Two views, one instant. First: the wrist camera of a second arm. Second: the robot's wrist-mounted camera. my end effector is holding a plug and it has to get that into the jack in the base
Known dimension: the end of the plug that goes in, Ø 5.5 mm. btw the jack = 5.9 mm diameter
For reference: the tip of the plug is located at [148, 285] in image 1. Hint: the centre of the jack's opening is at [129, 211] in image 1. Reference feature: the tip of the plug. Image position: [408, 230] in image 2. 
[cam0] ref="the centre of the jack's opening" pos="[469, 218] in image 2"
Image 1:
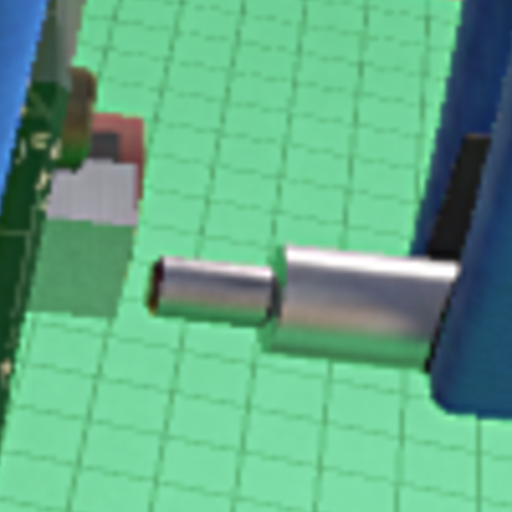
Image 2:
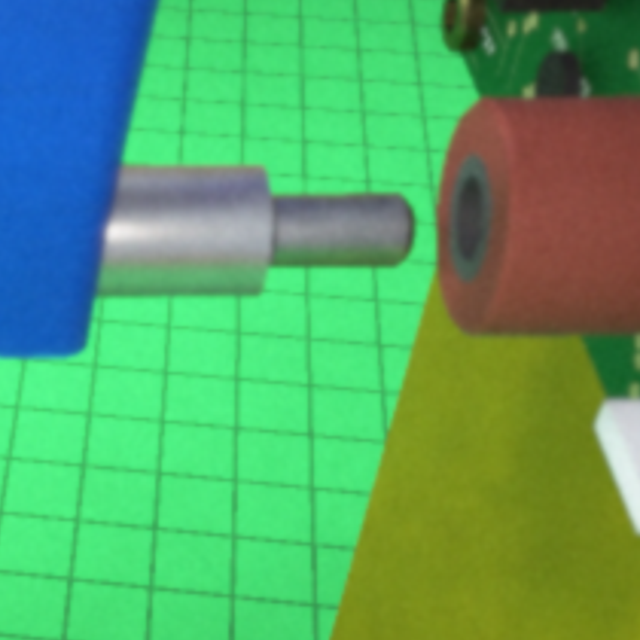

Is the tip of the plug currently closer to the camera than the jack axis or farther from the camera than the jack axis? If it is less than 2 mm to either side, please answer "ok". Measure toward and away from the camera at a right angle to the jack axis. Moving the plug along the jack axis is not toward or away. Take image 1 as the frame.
ok

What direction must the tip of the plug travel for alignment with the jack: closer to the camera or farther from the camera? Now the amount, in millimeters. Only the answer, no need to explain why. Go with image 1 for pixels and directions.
farther, 1.5 mm

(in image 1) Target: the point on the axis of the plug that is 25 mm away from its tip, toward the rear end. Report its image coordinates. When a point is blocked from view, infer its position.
[432, 317]

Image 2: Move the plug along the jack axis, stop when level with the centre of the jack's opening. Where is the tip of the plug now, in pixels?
[441, 229]

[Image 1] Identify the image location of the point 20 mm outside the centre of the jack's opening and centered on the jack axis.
[356, 237]

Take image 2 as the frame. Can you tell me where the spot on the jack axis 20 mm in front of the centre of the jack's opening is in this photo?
[182, 220]

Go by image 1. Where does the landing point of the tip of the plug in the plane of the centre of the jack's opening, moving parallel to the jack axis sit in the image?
[120, 281]

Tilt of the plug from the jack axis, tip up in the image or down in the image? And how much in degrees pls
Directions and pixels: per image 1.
0 degrees

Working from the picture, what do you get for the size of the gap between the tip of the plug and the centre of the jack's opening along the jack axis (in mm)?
2.4 mm

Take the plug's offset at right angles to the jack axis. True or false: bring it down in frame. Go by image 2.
False

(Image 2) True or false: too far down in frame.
True
